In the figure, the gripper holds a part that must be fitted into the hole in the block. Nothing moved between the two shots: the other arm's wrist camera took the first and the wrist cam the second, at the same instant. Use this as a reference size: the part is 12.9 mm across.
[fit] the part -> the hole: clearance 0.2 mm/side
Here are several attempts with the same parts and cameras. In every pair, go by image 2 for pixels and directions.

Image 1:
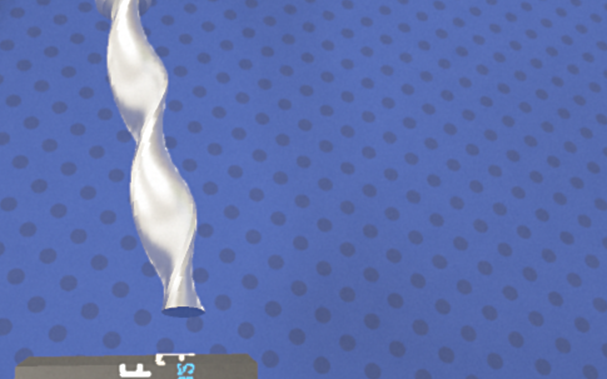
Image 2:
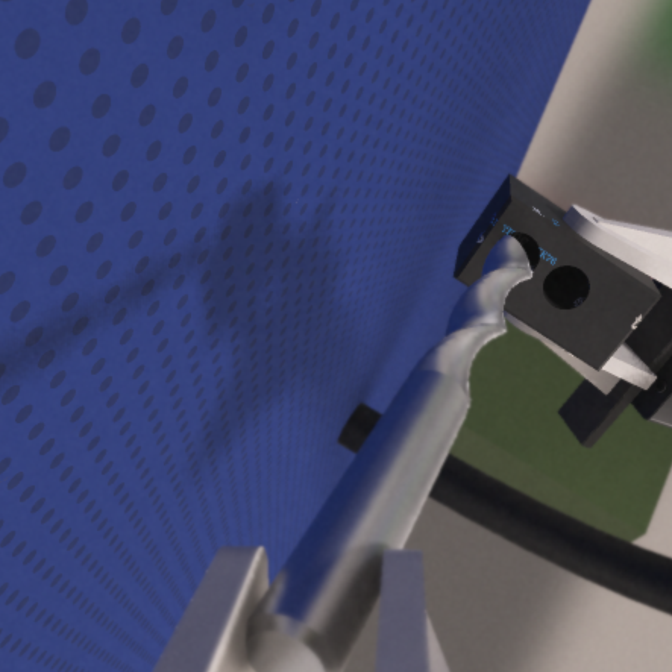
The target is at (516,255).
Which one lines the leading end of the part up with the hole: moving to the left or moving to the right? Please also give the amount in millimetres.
0.3 mm right

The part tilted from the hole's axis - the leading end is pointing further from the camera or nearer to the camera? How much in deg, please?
4.0° nearer

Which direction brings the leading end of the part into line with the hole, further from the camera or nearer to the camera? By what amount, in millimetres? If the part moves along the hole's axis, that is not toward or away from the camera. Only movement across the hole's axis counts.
2.4 mm further

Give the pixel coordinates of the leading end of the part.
(515,256)

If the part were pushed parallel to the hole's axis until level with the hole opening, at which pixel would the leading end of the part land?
(514,247)

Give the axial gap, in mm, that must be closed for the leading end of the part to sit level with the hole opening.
9.2 mm

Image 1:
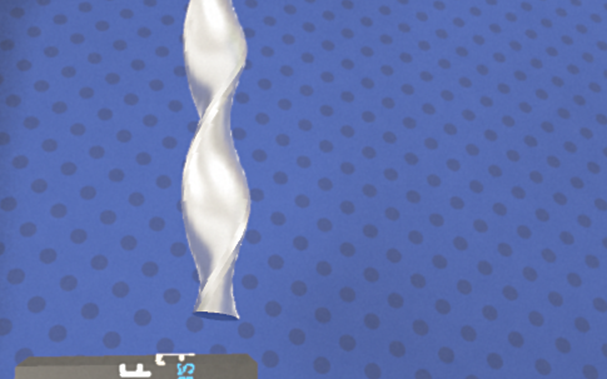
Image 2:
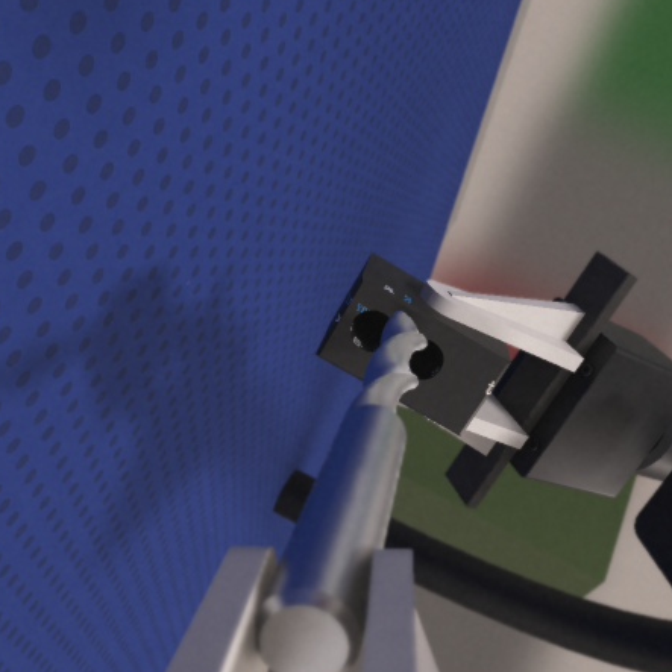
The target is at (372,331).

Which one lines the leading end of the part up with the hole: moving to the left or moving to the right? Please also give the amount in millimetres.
9.9 mm left

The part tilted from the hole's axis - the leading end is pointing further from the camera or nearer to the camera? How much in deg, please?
1.4° further

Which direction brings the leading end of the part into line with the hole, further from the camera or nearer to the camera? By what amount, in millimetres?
4.9 mm further

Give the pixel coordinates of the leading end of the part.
(407,330)

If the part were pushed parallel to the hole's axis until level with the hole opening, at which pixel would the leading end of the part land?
(408,322)

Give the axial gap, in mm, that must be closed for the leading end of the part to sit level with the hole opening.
7.4 mm
